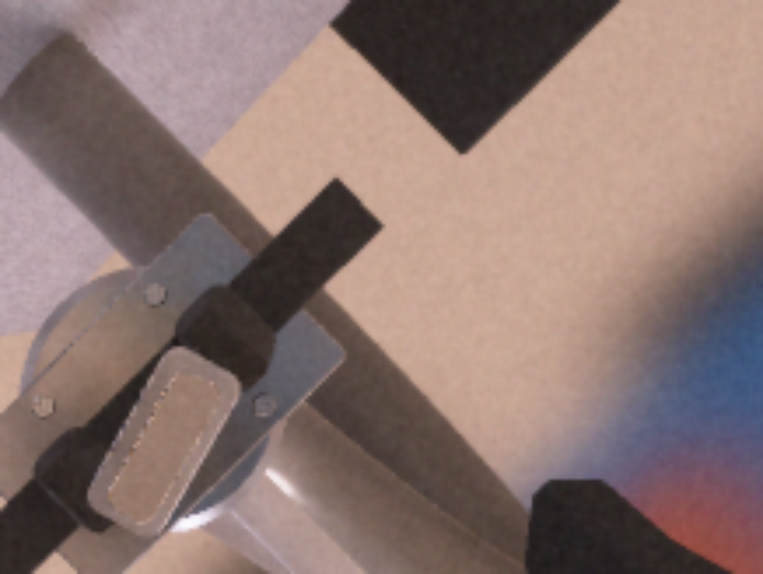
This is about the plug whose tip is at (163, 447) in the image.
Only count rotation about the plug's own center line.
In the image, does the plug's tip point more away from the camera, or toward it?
toward
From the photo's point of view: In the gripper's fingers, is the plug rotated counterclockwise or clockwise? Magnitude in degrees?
counterclockwise, 16°
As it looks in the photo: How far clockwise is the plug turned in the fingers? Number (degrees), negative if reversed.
-16
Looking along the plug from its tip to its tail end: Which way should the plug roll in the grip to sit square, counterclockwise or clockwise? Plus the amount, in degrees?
clockwise, 16°
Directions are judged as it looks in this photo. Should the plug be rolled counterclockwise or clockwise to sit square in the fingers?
clockwise
